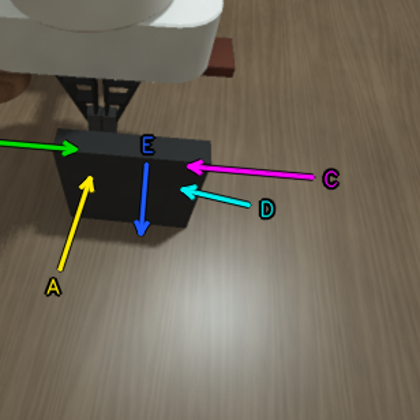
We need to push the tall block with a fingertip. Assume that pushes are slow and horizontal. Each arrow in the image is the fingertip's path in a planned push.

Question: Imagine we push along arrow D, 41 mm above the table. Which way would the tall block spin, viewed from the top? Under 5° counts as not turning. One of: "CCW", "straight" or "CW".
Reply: straight
